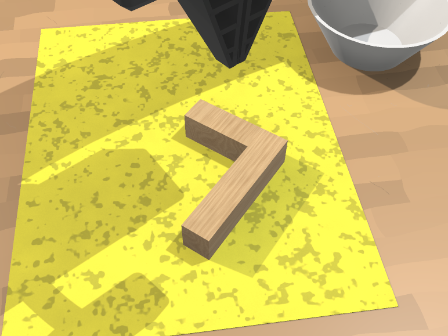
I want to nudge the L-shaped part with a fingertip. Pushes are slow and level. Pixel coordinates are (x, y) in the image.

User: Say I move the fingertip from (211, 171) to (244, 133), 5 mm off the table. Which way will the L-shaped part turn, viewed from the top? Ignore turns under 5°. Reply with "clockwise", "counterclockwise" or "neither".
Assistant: clockwise
